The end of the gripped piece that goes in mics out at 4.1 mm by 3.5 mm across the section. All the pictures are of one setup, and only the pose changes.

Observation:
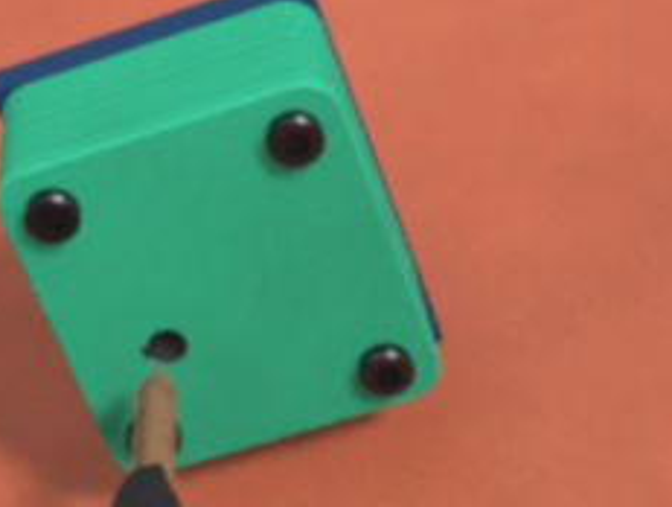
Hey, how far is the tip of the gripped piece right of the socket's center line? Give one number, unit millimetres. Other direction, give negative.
-1.0
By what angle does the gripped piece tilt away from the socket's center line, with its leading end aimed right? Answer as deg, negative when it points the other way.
+4
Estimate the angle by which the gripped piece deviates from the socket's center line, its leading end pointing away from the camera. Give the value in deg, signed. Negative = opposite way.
-5
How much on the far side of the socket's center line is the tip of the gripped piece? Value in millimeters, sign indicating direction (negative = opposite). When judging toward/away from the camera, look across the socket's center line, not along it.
-1.7
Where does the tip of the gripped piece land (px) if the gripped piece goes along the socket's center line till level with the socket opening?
[156, 333]
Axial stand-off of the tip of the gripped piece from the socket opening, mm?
6.5 mm

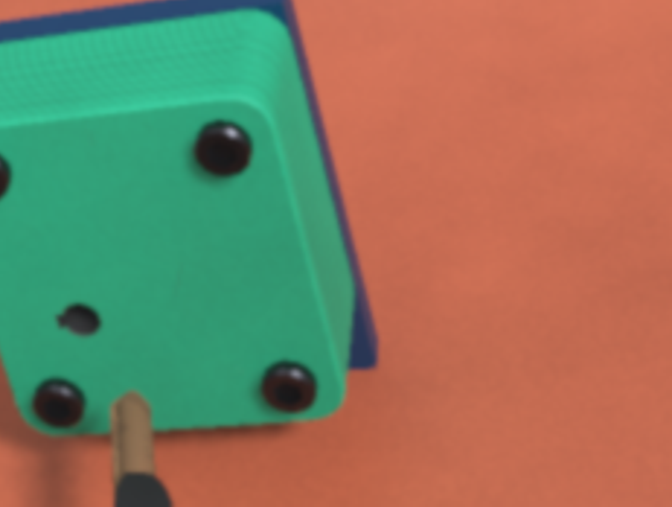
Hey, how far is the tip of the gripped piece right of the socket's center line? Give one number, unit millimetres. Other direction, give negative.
+7.2
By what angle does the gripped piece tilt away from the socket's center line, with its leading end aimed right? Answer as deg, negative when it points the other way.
-11
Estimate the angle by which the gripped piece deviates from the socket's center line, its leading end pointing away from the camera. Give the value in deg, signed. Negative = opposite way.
+6
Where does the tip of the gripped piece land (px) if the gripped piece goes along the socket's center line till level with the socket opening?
[147, 335]
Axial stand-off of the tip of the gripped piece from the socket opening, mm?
9.5 mm

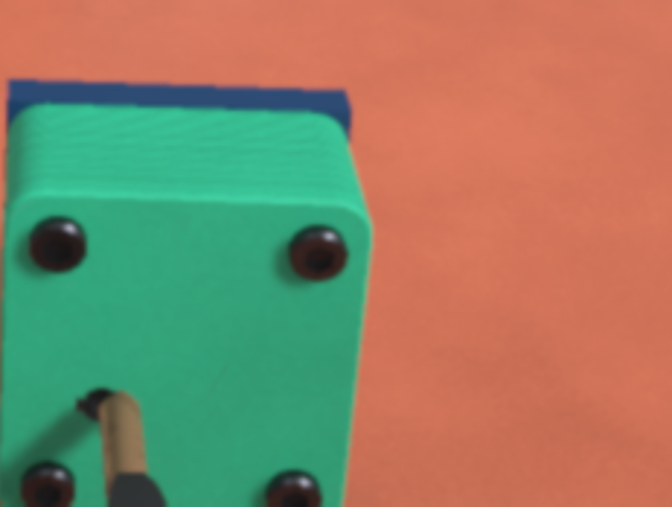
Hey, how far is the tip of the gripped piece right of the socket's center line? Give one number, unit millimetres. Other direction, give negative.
+2.0
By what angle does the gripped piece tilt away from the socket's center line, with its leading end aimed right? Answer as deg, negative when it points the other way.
-2
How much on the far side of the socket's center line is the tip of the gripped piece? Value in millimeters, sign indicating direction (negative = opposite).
-2.2
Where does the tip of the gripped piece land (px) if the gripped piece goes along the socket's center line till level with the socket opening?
[120, 387]
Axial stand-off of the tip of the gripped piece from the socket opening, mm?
1.5 mm

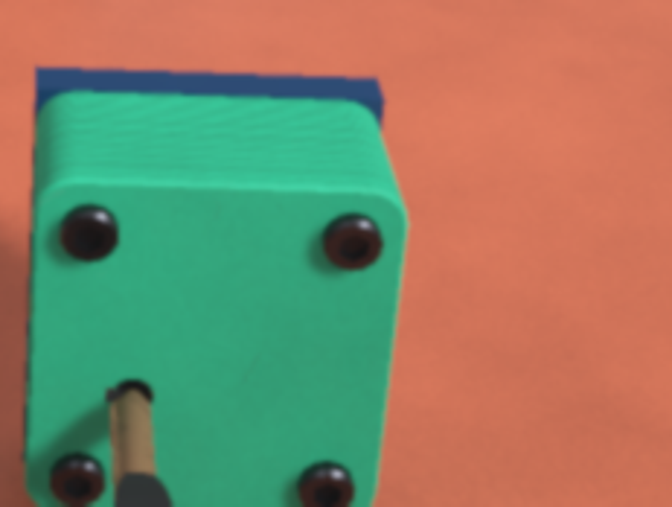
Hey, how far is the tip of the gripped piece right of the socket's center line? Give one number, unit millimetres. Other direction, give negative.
0.0
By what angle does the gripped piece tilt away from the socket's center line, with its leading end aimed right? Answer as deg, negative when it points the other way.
0
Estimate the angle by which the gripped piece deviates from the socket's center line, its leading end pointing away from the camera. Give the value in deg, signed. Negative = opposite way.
0
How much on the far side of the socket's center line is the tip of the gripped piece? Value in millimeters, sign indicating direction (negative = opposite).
0.0
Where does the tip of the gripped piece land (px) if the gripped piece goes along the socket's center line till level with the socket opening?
[132, 396]
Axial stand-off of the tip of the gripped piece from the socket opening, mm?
0.2 mm
